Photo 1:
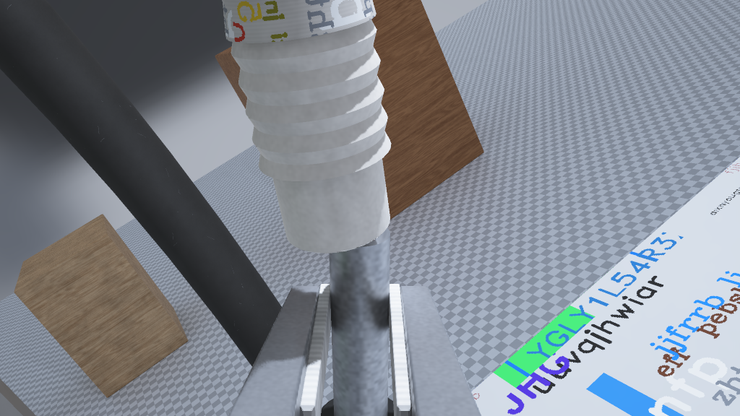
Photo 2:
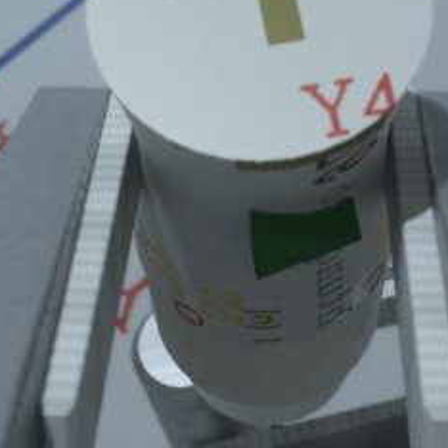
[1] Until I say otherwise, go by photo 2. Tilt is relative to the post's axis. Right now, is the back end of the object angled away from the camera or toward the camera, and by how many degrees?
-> Toward the camera, 8 degrees

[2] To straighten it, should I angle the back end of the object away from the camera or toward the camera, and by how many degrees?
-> Away from the camera, 8 degrees

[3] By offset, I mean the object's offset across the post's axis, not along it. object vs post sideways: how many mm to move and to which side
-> 7.5 mm, left

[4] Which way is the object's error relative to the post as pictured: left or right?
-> Right

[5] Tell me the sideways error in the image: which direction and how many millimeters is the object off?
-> Right, 7.5 mm

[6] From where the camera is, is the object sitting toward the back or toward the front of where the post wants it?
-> front

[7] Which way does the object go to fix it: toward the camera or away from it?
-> Away from the camera, 4.2 mm.

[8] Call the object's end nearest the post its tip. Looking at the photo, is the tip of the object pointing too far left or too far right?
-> It's pointing too far left.
